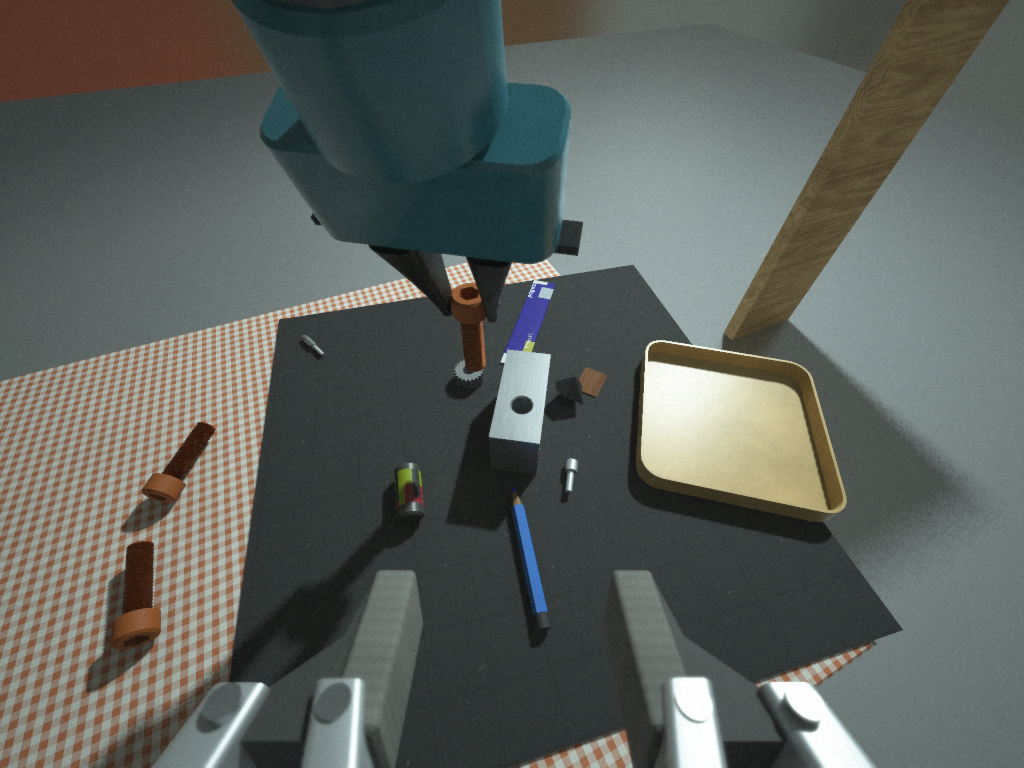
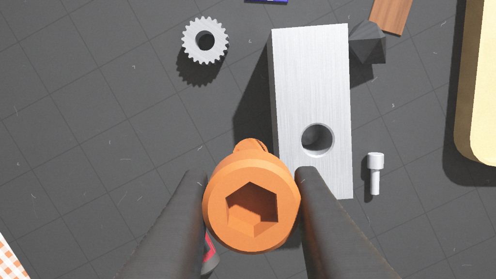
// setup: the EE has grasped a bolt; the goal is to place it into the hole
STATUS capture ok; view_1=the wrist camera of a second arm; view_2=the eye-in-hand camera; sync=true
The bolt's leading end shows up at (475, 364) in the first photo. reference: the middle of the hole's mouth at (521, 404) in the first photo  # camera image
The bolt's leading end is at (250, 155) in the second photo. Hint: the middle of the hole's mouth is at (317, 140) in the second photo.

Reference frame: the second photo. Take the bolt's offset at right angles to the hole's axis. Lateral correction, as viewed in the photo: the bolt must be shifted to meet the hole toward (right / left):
Right

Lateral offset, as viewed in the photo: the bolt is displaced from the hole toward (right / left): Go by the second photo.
Left

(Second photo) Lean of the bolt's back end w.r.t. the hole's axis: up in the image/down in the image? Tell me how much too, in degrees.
0°

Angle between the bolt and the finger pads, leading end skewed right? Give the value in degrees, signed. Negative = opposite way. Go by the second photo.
0

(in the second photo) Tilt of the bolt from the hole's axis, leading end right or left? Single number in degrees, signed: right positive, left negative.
0
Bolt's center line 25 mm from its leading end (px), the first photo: (473, 341)
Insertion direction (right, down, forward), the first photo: [-0.01, 0.63, 0.78]
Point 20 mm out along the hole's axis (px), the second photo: (325, 146)
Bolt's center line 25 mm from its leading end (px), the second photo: (250, 168)
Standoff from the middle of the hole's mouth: 41 mm
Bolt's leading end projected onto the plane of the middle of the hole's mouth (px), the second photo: (250, 141)
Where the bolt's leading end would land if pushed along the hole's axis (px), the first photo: (478, 397)
